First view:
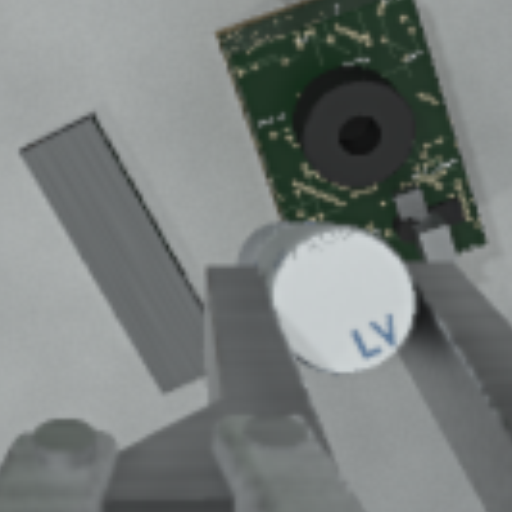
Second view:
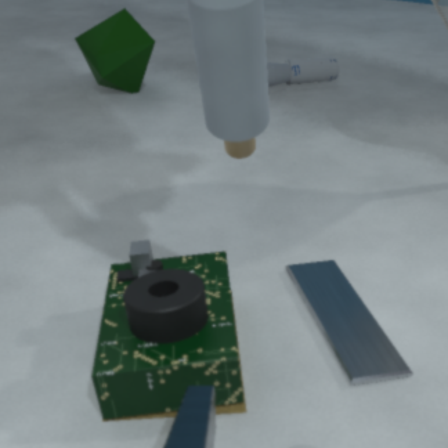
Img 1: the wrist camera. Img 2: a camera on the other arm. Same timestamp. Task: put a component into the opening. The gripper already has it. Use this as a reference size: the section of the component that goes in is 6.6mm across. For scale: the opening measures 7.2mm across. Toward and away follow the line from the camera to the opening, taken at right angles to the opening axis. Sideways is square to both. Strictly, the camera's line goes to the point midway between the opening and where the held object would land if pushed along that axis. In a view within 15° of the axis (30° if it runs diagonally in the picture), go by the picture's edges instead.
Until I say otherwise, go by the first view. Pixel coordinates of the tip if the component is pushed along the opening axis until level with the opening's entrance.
[243, 187]

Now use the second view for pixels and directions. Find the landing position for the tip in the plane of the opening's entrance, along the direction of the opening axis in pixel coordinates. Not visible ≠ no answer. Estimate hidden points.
[252, 274]

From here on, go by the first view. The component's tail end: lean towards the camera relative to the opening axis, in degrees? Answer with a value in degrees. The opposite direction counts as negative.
23

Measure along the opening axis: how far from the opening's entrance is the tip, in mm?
31.2 mm

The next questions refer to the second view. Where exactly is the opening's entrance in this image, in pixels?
[163, 288]

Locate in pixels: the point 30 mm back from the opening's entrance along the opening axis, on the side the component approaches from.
[141, 166]

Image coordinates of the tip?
[240, 148]

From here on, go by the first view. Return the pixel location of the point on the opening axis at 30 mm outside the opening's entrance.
[410, 204]

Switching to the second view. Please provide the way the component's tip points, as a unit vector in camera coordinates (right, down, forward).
[0.05, 0.55, 0.83]

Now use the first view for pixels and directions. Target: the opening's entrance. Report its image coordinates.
[359, 135]

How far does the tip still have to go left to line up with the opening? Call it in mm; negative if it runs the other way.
-21.0

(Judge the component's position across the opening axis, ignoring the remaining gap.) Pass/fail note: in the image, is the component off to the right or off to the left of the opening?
Off to the left

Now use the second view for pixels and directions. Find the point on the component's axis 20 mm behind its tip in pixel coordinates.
[232, 69]

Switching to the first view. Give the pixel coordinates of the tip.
[278, 265]

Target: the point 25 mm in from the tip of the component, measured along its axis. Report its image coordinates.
[293, 273]

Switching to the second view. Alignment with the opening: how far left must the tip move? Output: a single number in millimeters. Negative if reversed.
21.1

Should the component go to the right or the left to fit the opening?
It should go to the left.

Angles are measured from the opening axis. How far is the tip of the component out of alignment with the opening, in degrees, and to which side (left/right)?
2 degrees, right

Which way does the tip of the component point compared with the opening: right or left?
Right
